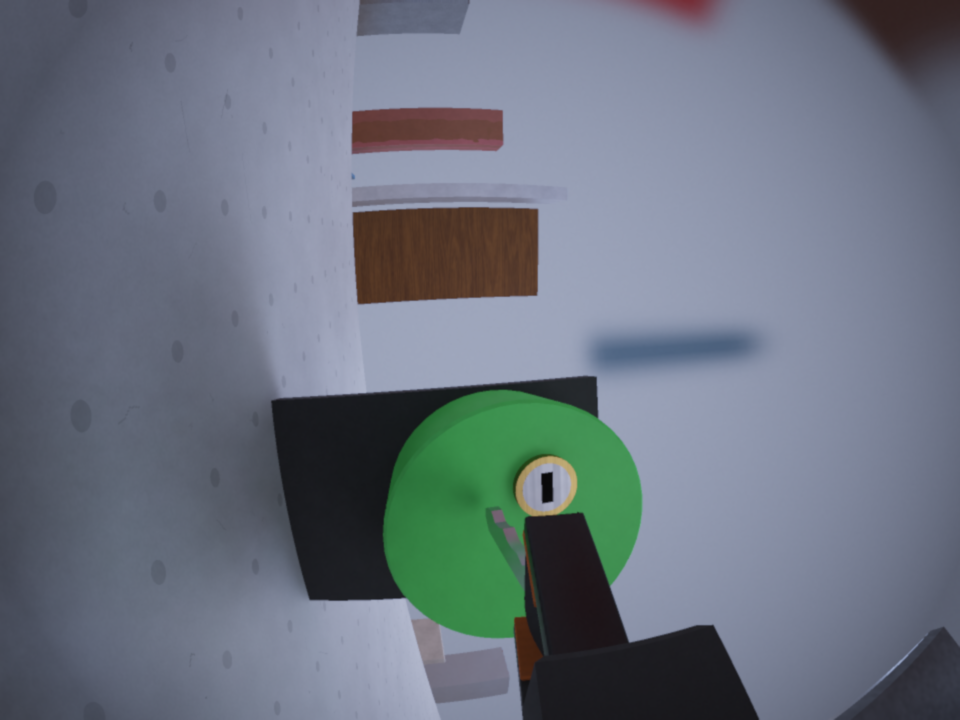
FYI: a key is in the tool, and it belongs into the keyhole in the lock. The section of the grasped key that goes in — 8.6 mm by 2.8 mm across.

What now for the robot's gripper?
Tilt the key's tail end 4° to the left and 2° toward the top of the picture, pivoting on its leading end. Move the key 16.7 mm to the right and 5.0 mm toward the top of the picture. Then guide it straight in.
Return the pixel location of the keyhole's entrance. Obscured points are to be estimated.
(547, 487)
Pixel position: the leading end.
(490, 511)
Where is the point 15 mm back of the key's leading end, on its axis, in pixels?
(506, 536)
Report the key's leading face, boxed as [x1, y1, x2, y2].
[485, 506, 495, 516]
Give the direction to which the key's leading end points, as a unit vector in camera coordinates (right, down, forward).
[-0.23, -0.03, 0.97]
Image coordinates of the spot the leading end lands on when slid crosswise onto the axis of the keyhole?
(549, 489)
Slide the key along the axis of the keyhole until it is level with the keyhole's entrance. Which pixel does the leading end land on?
(489, 509)
